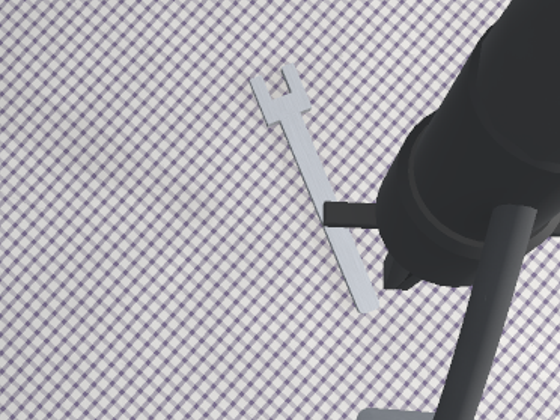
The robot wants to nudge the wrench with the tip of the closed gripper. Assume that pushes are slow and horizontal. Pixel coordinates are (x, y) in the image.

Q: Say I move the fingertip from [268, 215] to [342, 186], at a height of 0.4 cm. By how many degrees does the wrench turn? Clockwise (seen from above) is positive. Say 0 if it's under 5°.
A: -22
